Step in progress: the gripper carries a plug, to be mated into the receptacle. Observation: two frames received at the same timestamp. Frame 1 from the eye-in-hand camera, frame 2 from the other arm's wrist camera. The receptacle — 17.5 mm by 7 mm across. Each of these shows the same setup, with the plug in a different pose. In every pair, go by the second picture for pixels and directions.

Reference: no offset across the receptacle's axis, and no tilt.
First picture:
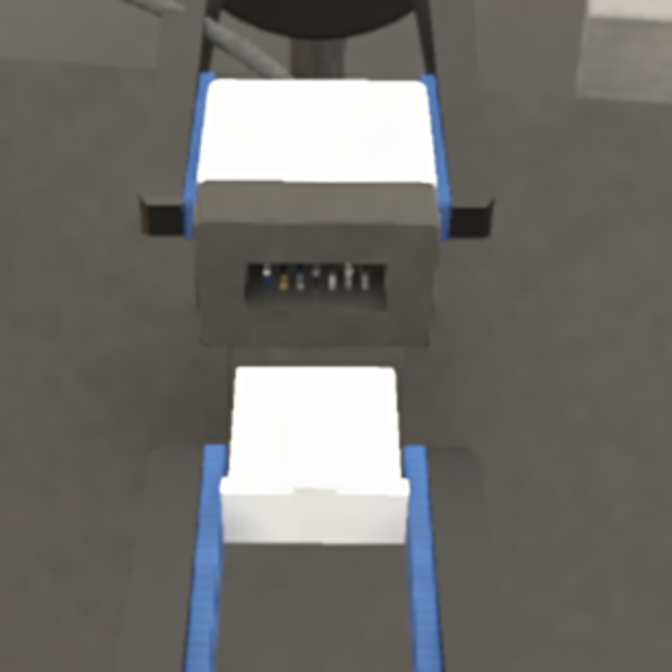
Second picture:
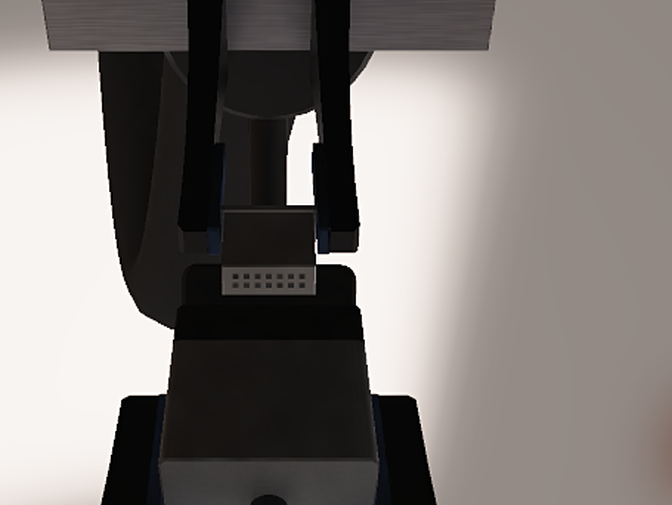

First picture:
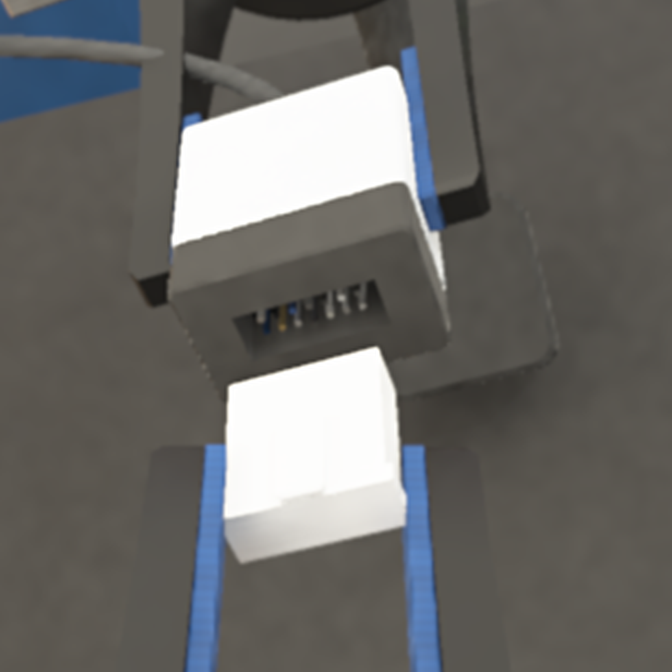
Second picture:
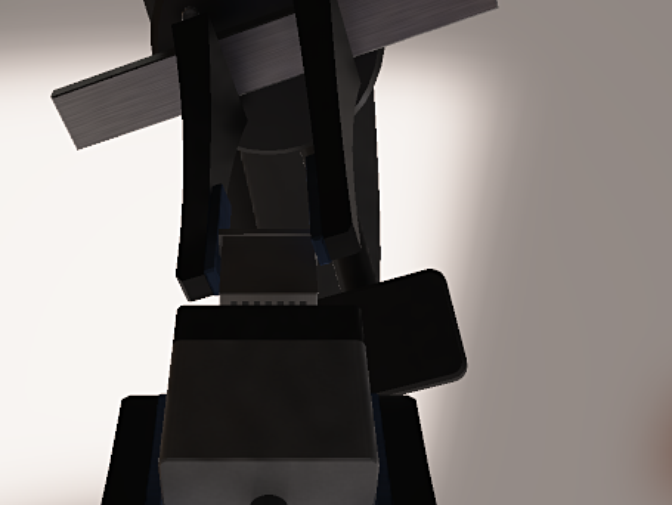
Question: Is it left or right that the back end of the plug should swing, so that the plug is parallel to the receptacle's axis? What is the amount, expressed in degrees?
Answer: right, 0.1°

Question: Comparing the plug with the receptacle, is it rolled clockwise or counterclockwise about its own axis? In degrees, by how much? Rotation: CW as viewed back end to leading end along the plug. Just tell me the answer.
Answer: 0.0°

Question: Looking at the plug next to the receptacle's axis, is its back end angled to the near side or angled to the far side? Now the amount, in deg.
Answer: 0.0°

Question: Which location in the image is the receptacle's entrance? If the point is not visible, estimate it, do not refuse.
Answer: (268, 349)

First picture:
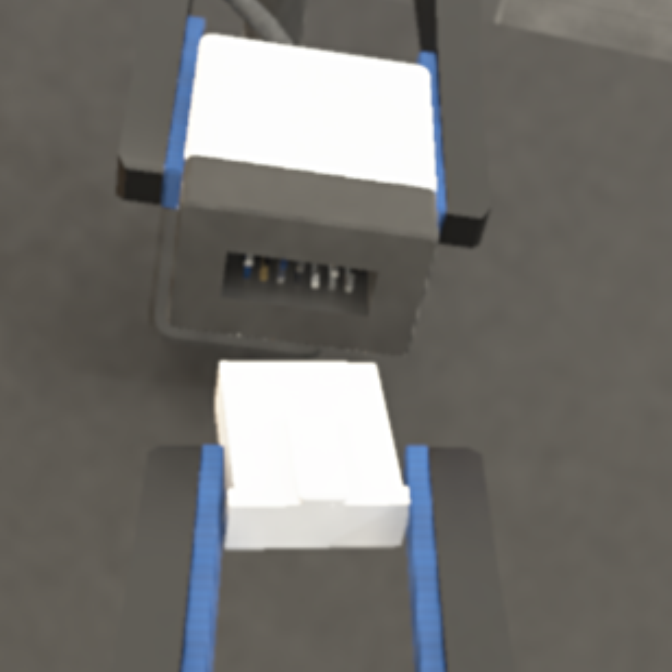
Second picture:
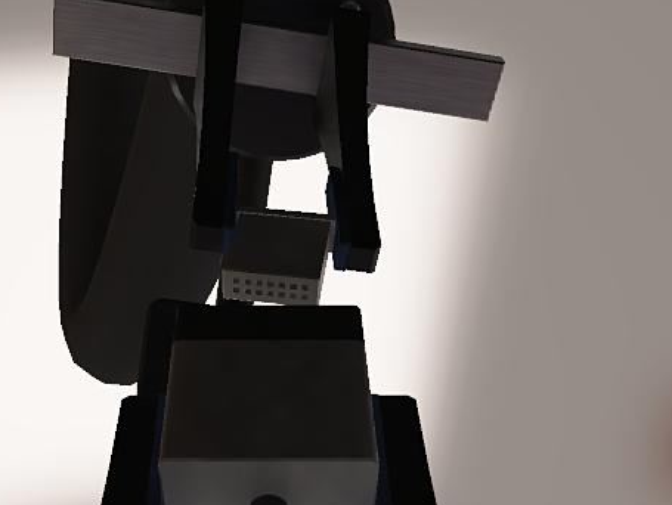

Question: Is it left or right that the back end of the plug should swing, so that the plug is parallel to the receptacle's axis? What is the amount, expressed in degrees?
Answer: left, 8.6°

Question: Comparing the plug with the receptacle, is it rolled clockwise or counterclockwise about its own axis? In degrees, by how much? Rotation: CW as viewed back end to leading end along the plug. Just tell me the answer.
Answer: counterclockwise, 1.0°

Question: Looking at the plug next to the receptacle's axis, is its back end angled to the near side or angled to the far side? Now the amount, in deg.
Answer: near side, 0.4°

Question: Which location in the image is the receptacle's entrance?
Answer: (268, 349)
